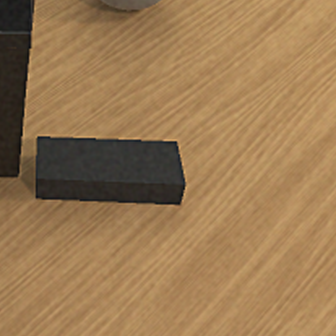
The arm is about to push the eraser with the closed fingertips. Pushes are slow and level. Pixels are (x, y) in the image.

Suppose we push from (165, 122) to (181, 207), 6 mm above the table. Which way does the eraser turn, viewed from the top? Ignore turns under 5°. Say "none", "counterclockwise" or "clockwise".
clockwise
